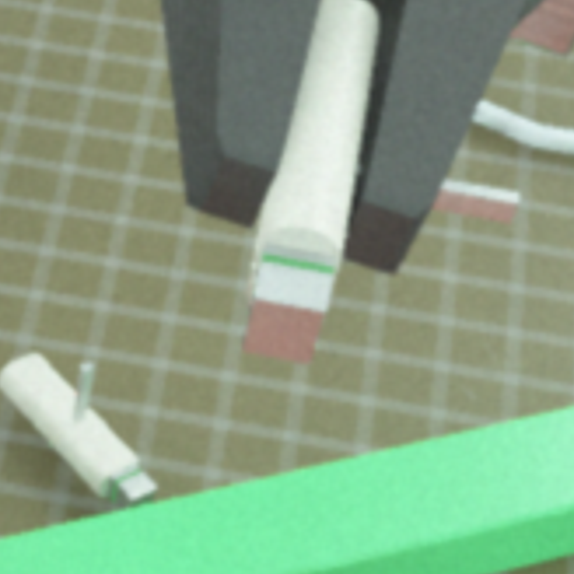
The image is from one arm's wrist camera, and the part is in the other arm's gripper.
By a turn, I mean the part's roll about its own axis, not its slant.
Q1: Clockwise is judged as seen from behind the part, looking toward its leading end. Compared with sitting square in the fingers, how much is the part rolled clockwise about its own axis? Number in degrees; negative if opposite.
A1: 9
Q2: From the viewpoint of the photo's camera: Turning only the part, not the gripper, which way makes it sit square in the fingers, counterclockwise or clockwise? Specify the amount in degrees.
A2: clockwise, 9°
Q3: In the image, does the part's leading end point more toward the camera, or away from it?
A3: toward
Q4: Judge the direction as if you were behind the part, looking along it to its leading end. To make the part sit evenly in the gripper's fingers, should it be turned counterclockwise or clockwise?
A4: counterclockwise
